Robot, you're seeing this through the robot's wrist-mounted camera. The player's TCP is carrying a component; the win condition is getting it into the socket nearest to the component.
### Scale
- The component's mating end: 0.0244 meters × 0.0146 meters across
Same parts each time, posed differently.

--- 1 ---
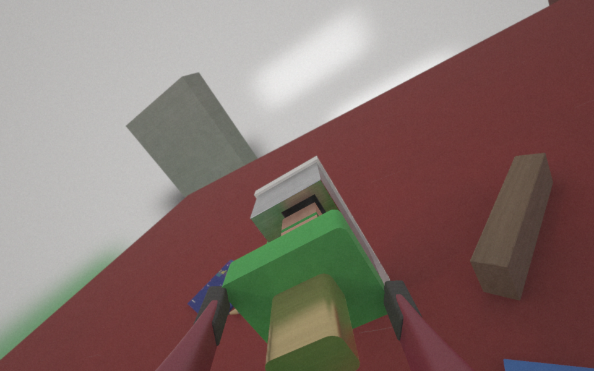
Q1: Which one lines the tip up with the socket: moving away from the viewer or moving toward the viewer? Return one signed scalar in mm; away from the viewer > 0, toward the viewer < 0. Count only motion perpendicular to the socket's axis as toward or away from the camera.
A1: 0.9

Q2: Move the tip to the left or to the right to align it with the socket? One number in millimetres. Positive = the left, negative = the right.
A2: -0.2

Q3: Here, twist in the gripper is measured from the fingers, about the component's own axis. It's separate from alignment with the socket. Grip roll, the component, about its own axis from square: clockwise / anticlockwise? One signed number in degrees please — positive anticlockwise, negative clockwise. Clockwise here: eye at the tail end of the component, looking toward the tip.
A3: 29
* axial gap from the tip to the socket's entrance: 9.7 mm

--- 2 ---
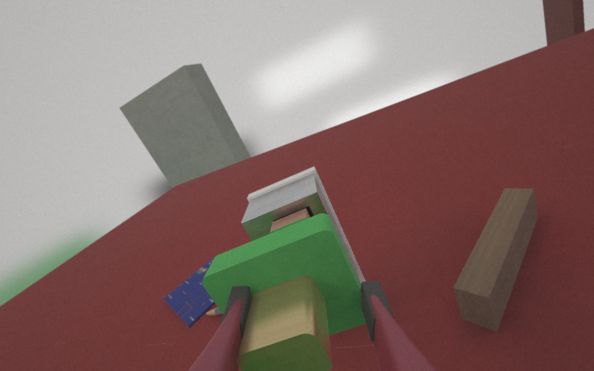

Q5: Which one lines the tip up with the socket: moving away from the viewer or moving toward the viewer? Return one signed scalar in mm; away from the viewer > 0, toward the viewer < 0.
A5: 3.1

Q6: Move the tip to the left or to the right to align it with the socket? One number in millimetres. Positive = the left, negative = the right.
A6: -1.7

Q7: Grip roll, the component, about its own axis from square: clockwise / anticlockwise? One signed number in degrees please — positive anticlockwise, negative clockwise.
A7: 23
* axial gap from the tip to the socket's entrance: 5.9 mm

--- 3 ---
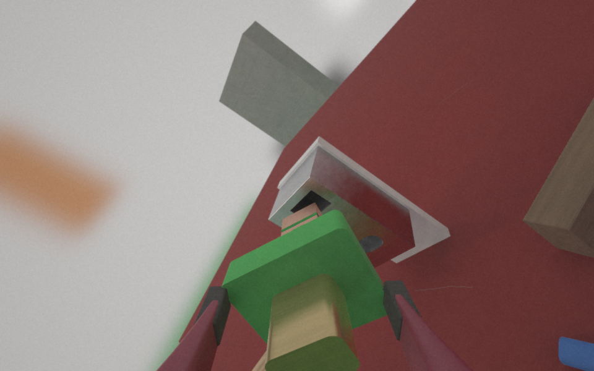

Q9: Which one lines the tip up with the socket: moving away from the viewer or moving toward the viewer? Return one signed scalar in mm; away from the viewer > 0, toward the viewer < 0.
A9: 3.2

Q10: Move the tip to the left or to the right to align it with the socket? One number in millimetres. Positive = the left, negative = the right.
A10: -2.2

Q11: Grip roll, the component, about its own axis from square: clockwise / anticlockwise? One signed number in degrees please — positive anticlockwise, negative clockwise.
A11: 28
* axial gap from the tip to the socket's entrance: 15.1 mm

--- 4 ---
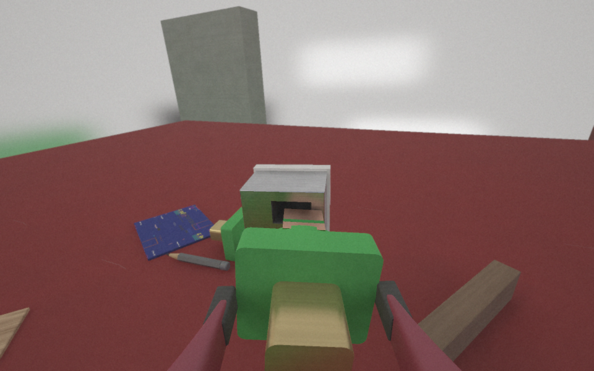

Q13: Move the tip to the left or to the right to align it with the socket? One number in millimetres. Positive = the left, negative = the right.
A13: 8.0

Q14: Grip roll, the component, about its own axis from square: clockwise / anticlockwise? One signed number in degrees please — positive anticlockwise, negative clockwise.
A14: -6
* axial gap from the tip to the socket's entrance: 3.4 mm

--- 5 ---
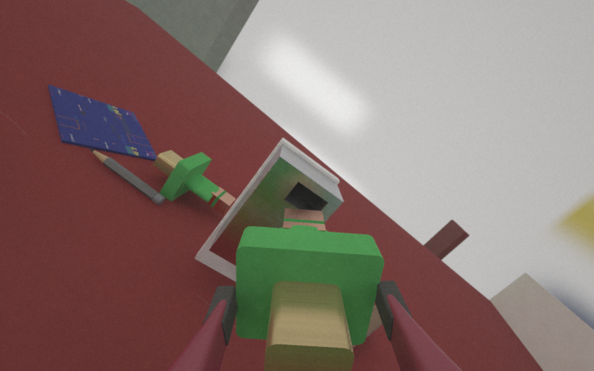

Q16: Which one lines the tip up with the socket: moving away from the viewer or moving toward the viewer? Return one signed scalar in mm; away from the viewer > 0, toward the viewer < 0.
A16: -3.9

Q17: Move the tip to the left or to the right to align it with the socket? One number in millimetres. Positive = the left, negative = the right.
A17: -3.2

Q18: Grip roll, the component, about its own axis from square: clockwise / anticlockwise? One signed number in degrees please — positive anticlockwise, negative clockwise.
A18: -7
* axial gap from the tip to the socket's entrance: 19.0 mm

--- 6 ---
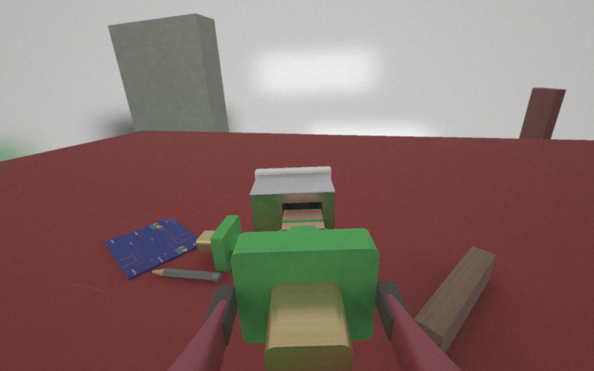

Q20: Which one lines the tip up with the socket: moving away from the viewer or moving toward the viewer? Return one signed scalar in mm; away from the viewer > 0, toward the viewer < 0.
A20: 0.0

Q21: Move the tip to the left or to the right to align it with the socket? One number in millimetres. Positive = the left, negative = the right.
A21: 0.0

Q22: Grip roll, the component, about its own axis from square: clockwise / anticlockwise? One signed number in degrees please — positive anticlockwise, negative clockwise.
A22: 0
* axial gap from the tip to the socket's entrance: 6.5 mm

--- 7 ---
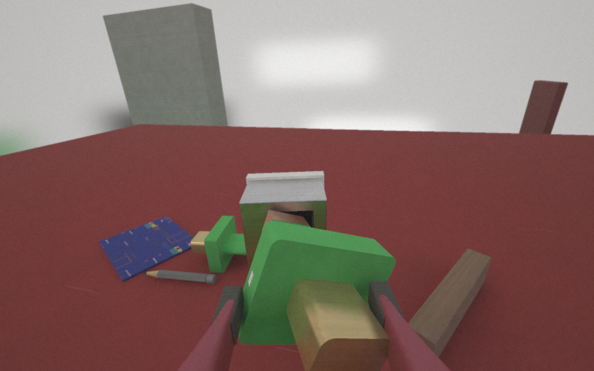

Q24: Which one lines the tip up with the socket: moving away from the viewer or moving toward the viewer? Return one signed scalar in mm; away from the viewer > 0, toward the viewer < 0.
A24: 1.9

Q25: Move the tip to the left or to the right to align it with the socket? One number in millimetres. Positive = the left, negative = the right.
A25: -7.3

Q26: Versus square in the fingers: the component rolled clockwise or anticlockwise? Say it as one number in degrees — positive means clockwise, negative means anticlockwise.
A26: 22
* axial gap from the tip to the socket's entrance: 3.9 mm
